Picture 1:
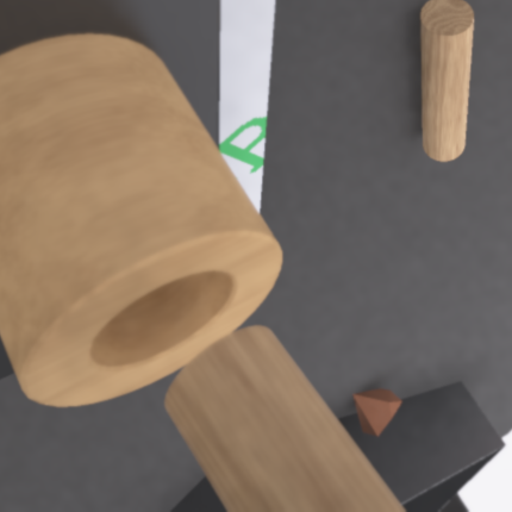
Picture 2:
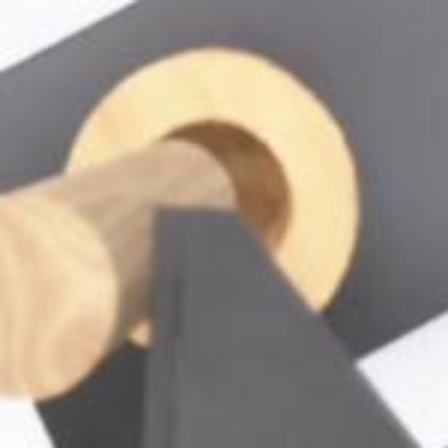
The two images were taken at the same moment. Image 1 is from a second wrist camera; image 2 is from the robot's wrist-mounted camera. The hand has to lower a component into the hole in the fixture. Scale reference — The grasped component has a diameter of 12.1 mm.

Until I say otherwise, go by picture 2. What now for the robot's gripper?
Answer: Swing the component's tail end 8° right, pivoting on its tip. Shift the component 3.4 mm right. Then push it straight in.
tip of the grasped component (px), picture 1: x=221, y=370
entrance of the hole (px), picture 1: x=167, y=321
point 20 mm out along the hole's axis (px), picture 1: x=250, y=480
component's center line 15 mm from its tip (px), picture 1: x=299, y=485
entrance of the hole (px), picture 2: x=210, y=204
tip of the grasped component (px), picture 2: x=170, y=209
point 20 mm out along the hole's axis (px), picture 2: x=206, y=226
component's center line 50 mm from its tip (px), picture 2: x=40, y=285
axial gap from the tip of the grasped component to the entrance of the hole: 9.4 mm
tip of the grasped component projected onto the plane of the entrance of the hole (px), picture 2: x=174, y=200
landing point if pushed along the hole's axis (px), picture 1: x=184, y=300
